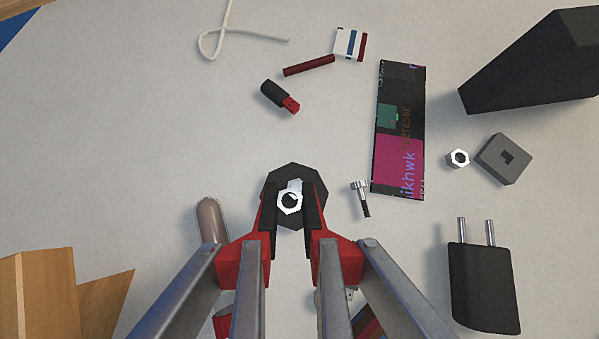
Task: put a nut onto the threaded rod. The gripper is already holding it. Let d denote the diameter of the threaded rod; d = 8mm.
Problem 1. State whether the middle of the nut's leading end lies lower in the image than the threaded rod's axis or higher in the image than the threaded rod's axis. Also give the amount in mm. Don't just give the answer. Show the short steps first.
Leading end at (290, 201), threaded rod at (297, 186)
Gap along the axis ≈ 10.6 mm
Pushed straight on, it lands at (290, 203)
Its miss has a component of 17.4 px down in the image
Scale that way ≈ 1.64 px/mm
Offset = 17.4 / 1.64 = 10.6 mm
=> 10.6 mm lower

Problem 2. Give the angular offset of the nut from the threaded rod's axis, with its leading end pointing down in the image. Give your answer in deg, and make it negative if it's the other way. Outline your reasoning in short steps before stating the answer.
Leading end at (290, 201)
10 mm back along its center line: (289, 199)
If it were straight, that would be at (290, 199)
The difference has a component of 0.0 px up in the image
At about 1.97 px/mm, that's 0.0 / 1.97 = 0.0 mm
Its top leans asin(0.0 / 10) = 0° that way
=> 0
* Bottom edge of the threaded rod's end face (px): (297, 192)
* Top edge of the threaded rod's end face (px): (297, 180)
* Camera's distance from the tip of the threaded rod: 13.3 cm
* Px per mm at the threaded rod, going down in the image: 1.6
